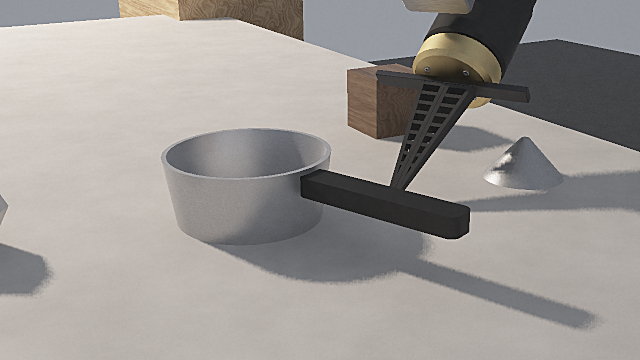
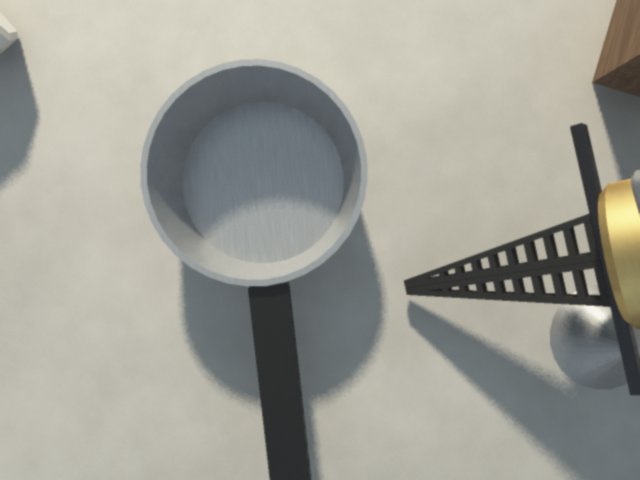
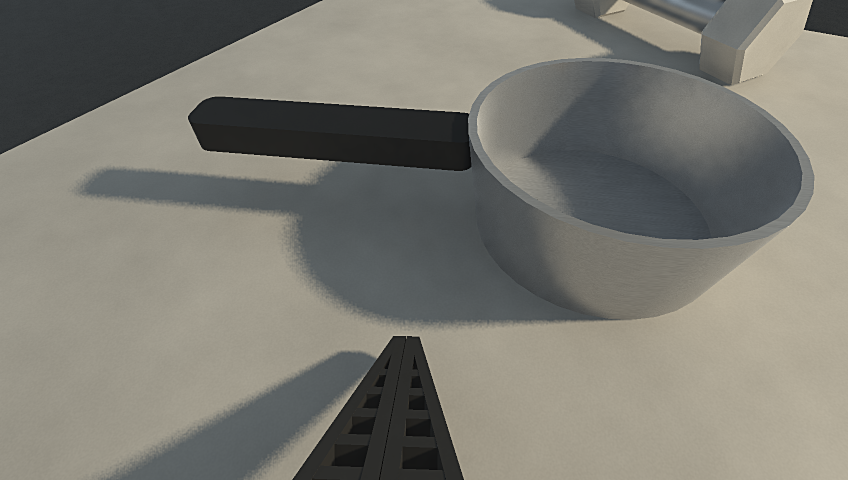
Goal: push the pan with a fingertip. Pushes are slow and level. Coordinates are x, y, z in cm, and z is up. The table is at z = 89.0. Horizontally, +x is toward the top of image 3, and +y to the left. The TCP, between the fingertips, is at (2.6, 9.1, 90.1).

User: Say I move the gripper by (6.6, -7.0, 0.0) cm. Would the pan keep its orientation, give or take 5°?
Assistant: Yes

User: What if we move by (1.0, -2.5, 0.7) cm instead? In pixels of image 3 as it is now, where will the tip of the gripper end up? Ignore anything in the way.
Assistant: (479, 306)

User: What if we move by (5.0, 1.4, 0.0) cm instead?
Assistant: (375, 236)
